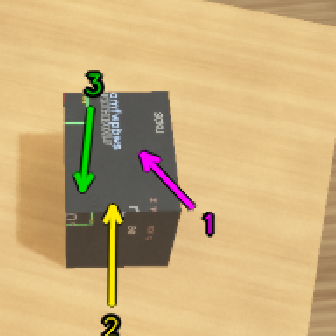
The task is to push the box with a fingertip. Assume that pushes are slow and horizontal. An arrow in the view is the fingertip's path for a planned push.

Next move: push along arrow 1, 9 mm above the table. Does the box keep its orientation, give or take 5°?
No
